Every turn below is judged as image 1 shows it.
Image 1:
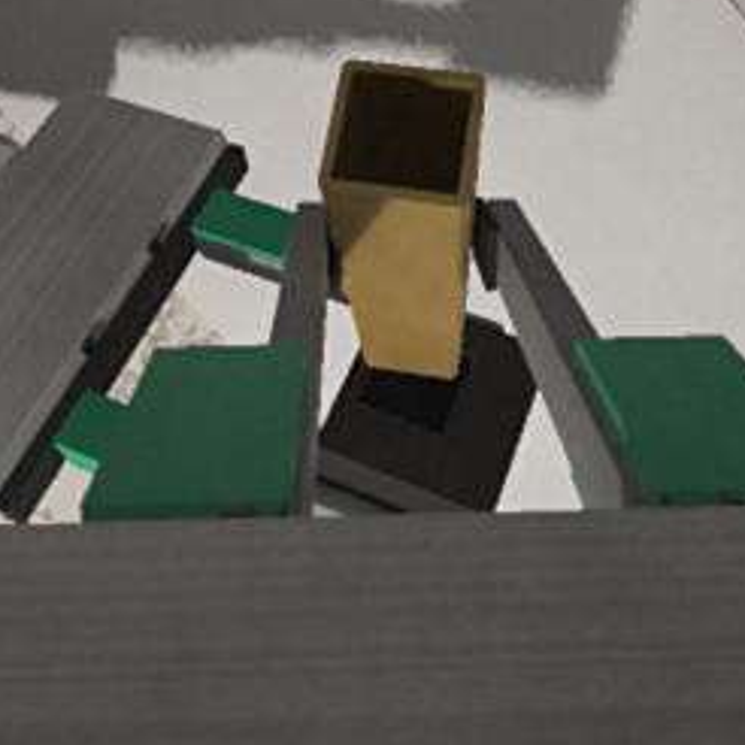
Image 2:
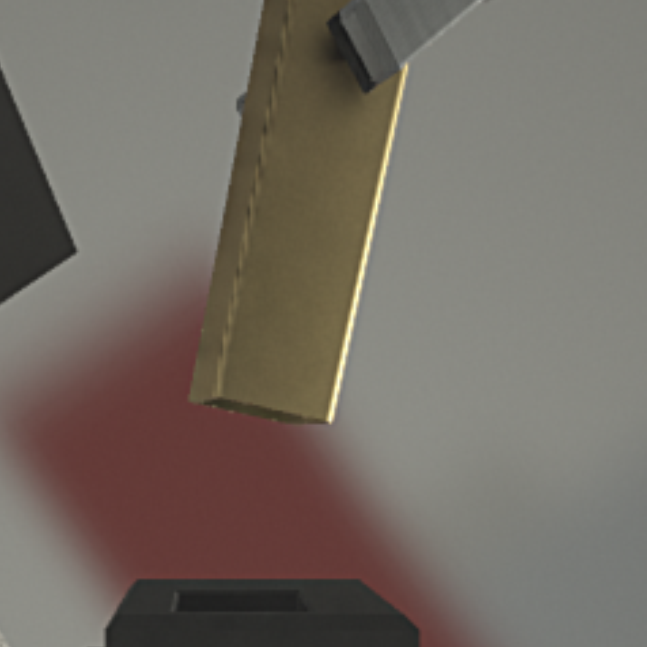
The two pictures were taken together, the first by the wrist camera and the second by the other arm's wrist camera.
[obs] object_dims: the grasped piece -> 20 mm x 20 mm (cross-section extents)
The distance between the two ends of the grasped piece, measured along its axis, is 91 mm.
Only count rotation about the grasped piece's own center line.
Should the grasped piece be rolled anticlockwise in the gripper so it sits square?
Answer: yes
